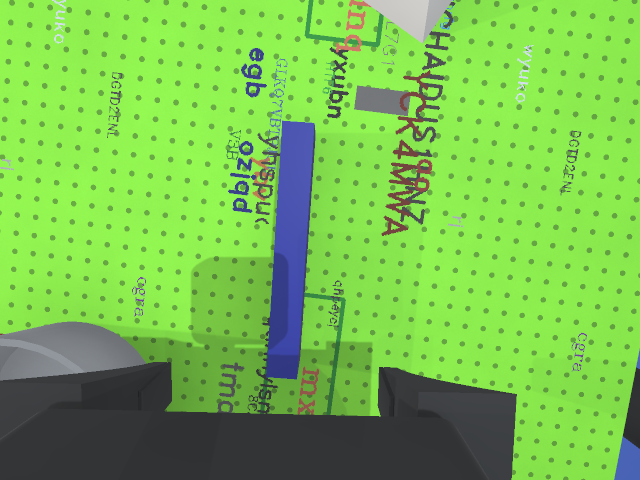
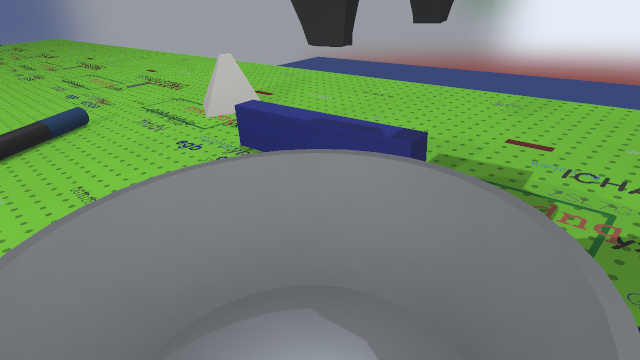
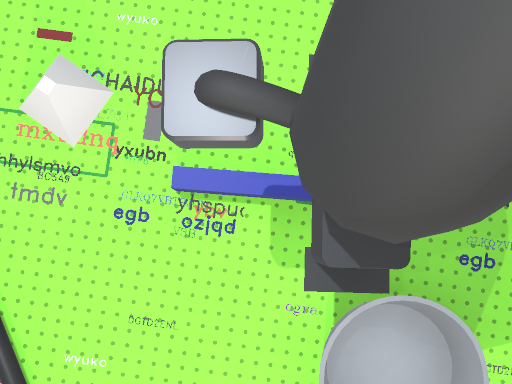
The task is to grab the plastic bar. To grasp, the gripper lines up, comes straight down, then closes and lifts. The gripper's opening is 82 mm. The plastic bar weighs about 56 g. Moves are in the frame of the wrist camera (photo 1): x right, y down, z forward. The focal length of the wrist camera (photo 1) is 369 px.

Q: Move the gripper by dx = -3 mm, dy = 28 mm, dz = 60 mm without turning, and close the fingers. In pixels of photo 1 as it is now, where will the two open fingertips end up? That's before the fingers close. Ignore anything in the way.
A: (209, 390) and (356, 393)

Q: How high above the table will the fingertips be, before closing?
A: 18 mm

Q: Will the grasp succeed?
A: No.

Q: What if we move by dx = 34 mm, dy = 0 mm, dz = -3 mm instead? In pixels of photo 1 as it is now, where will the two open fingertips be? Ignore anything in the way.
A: (257, 384) and (467, 389)

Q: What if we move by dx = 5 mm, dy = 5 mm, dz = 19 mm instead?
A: (199, 376) and (382, 380)

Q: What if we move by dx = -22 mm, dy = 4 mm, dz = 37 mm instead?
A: (157, 361) and (321, 364)

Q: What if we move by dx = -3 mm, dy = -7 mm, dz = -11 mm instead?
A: (153, 374) and (375, 379)
